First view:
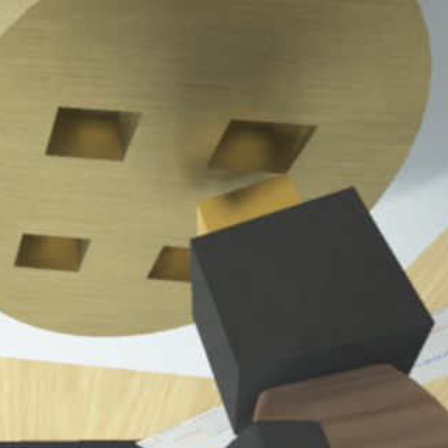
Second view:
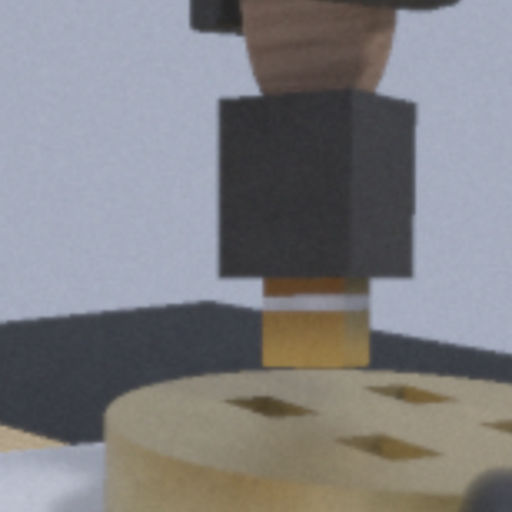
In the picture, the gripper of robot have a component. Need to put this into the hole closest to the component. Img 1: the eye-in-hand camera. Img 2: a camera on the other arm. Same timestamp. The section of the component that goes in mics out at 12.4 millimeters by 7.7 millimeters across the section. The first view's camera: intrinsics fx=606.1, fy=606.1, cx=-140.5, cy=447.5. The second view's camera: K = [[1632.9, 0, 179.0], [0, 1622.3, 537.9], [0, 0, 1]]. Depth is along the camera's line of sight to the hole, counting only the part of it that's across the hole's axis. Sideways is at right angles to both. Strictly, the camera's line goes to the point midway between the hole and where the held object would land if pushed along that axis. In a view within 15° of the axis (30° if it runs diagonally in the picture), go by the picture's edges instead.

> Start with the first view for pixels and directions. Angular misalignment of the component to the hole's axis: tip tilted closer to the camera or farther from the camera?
closer

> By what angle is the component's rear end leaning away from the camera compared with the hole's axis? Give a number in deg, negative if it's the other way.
7

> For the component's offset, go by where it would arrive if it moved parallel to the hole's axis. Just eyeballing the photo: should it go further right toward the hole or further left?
It should go further right.

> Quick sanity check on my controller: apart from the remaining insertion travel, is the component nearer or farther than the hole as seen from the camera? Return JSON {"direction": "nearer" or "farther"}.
{"direction": "farther"}

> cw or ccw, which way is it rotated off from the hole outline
ccw

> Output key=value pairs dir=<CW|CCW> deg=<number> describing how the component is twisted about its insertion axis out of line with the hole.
dir=CCW deg=27

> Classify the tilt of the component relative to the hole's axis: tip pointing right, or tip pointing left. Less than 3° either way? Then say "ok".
left

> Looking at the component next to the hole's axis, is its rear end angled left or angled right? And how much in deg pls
5° right
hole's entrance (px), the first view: (259, 147)
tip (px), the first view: (239, 205)
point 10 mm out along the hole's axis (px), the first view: (273, 187)
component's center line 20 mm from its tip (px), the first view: (281, 299)
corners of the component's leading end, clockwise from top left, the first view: (198, 202), (283, 173), (279, 208), (198, 234)
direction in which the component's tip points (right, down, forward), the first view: [-0.01, -0.88, 0.48]
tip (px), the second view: (315, 366)
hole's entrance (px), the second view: (270, 406)
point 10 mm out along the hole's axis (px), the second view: (273, 333)
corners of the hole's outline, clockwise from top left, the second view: (219, 400), (268, 395), (321, 413), (271, 418)
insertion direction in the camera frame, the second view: [-0.03, 0.96, 0.28]
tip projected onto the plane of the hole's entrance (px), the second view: (313, 403)
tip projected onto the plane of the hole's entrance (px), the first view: (233, 185)
